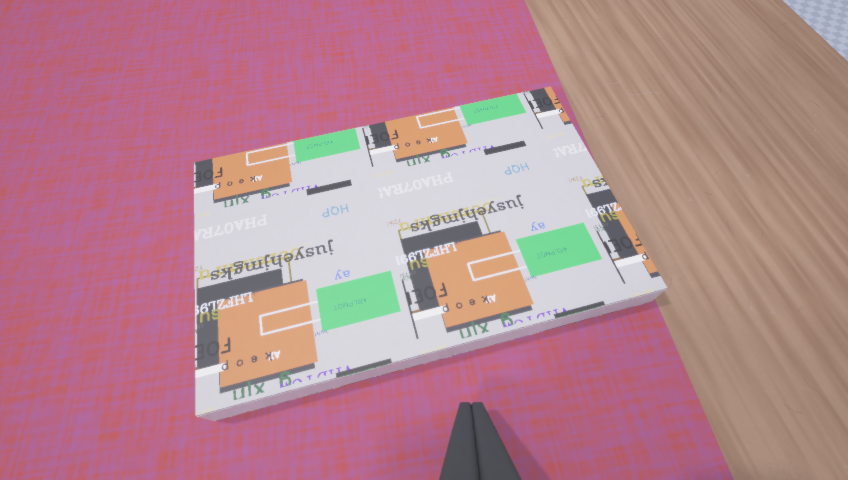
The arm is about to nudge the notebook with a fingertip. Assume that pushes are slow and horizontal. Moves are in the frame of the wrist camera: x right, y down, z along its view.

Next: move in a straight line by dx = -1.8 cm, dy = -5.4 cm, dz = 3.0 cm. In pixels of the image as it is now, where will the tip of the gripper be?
(411, 232)

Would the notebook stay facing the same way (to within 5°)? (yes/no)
yes

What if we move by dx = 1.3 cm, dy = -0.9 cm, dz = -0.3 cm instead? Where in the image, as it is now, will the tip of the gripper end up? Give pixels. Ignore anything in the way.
(518, 392)

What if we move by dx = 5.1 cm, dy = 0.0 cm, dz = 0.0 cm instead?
(648, 418)

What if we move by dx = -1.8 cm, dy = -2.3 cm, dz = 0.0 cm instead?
(408, 338)

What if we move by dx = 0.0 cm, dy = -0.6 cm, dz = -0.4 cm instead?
(471, 403)
